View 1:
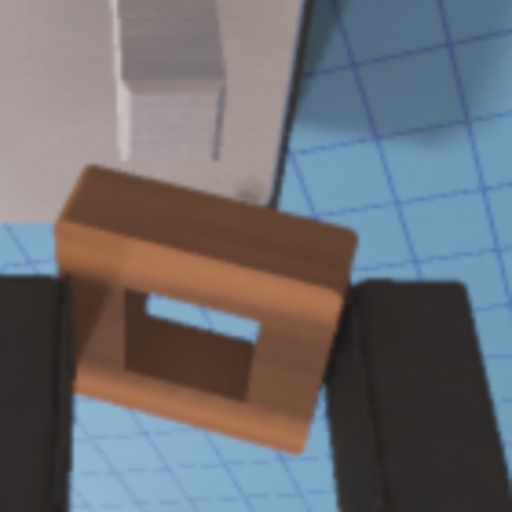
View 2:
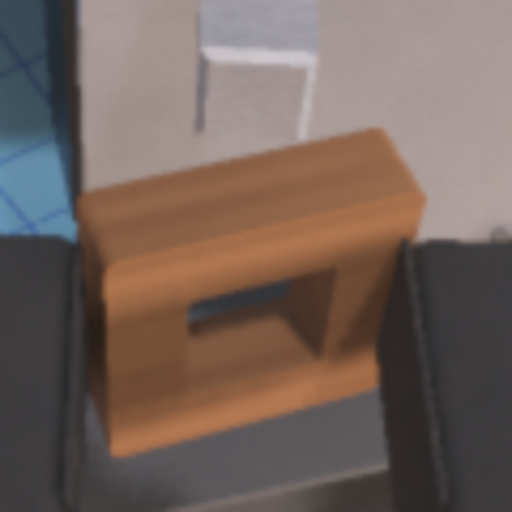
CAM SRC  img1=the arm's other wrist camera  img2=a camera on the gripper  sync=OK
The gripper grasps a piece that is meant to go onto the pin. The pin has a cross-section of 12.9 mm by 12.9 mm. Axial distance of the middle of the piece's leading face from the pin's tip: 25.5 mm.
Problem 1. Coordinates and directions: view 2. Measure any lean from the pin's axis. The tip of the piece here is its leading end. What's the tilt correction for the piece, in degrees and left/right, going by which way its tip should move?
20.8° right
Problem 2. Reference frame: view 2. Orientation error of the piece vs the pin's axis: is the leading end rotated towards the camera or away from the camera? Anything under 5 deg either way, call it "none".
none
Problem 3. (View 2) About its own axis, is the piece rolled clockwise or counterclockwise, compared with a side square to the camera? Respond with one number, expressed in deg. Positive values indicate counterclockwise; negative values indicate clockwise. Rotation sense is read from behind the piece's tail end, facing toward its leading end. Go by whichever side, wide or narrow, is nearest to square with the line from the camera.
-19.4
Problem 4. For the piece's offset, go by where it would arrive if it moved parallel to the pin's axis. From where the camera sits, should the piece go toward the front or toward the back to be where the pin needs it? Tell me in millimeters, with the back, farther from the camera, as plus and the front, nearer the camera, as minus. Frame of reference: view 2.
+2 mm
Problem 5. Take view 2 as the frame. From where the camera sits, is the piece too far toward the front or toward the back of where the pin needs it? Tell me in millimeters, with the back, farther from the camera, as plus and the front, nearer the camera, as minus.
-2 mm
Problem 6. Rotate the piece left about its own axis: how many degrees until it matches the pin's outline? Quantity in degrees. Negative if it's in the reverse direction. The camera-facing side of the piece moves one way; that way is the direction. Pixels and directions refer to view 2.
-0.5
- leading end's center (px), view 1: (210,288)
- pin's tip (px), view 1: (172,128)
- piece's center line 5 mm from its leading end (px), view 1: (198,321)
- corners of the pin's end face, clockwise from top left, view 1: (130,93), (218,93), (212,160), (128,161)
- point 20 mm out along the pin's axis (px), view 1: (183,244)
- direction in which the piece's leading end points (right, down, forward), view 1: [0.29, -0.78, 0.56]
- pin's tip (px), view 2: (254,101)
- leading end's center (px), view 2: (226,266)
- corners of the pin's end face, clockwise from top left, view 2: (208,60), (308,66), (297,139), (203,134)
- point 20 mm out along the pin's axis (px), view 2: (253,235)
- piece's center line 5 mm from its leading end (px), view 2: (244,303)
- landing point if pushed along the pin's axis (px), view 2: (230,90)
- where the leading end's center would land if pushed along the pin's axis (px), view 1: (193,136)
